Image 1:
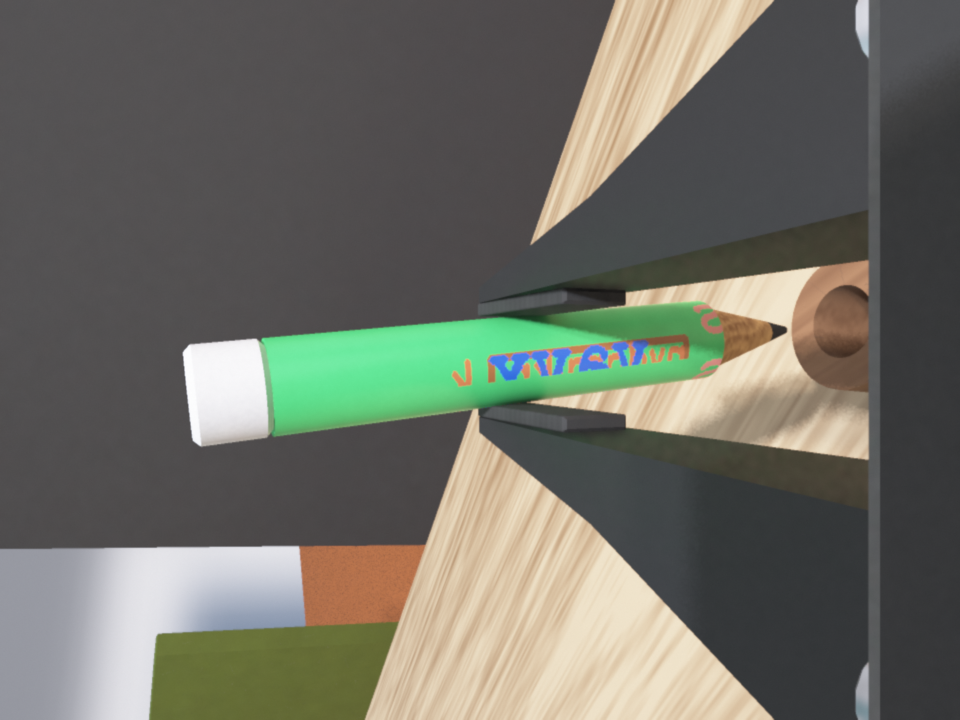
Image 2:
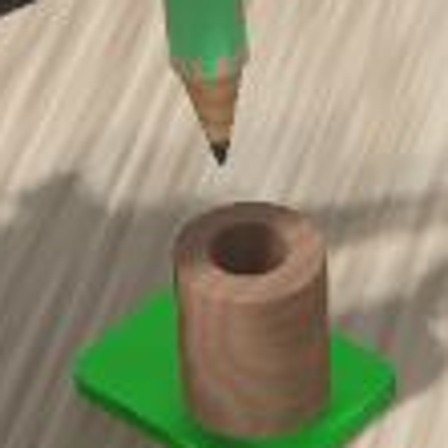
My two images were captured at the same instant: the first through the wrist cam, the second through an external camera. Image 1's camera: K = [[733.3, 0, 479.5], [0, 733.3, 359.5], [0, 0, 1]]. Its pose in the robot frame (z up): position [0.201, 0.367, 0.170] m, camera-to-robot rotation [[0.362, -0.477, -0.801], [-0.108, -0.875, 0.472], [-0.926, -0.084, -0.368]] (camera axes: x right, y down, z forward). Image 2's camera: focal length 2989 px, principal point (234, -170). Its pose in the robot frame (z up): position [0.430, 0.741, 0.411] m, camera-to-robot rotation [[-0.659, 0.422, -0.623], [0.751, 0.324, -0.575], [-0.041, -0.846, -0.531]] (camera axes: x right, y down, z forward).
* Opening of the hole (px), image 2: (249, 249)
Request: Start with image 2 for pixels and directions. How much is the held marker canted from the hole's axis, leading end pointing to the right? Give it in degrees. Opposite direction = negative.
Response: 3.2
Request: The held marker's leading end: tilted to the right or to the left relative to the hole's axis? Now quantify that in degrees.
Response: 3.2° right
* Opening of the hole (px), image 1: (842, 321)
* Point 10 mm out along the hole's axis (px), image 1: (807, 316)
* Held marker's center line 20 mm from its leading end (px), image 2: (210, 68)
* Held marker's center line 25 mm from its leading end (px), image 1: (683, 341)
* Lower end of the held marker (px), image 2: (221, 163)
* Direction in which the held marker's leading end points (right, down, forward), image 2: [0.10, 0.92, 0.37]
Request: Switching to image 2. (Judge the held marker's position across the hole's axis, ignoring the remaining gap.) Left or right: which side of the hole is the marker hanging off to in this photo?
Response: left
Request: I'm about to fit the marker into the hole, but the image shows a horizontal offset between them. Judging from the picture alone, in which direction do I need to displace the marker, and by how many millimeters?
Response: Right, 4.4 mm.
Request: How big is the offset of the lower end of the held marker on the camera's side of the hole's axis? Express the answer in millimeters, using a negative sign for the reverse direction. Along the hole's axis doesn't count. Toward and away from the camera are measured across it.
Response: -2.6
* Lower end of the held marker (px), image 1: (784, 329)
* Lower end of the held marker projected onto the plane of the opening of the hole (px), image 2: (226, 241)
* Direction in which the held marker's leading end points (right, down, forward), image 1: [0.93, -0.10, 0.37]
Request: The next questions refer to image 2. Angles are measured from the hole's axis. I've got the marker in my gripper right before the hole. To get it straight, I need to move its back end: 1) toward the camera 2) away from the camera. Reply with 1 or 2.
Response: 1
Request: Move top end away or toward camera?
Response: toward
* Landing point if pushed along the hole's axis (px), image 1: (854, 338)
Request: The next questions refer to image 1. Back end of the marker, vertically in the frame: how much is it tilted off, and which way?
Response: 10.5°, down
